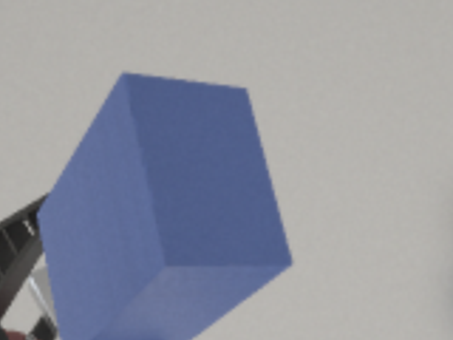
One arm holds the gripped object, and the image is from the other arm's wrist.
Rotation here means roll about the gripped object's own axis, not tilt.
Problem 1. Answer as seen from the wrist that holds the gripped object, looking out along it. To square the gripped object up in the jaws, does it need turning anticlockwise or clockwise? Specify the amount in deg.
clockwise, 19 degrees
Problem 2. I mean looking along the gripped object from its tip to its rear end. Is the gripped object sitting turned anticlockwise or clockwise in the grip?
clockwise
